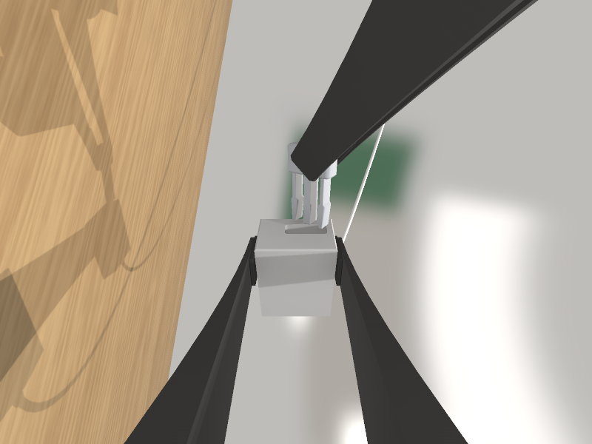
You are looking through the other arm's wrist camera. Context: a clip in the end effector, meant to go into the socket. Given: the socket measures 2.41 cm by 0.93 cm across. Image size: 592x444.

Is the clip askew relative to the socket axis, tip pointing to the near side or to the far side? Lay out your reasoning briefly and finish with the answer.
Tip at (310, 221)
20 mm back along its center line: (310, 189)
If it were straight, that would be at (311, 191)
The difference has a component of 2.8 px to the far side
At about 0.87 px/mm, that's 2.8 / 0.87 = 3.2 mm
Its tail end leans asin(3.2 / 20) = 9° that way, so its tip points to the near side
=> Near side

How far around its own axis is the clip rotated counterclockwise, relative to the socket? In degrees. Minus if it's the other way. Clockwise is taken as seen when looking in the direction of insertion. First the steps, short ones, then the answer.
Across its tip, its midline runs from (295, 217) to (325, 226)
Matched to the socket, that would run from (292, 221) to (327, 221)
So it's rolled about 35° clockwise
=> -35

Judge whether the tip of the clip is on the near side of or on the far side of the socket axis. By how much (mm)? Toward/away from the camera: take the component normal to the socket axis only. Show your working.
Tip at (310, 221), socket at (305, 228)
Gap along the axis ≈ 1.5 mm
Pushed straight in, it lands at (309, 223)
Its miss has a component of 5.2 px to the far side
Scale that way ≈ 1.0 px/mm
Offset = 5.2 / 1.0 = 5.2 mm
=> Far side, 5.2 mm

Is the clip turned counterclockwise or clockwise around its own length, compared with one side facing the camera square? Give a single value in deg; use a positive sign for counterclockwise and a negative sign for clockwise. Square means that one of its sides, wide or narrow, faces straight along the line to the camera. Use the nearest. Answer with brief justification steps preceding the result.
Across its tip, its midline runs from (295, 217) to (325, 226)
Square to the camera, that would run from (292, 221) to (327, 222)
So it's rolled about 32° clockwise
=> -32
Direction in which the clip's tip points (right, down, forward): [0.00, 0.90, 0.43]
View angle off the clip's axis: 64°
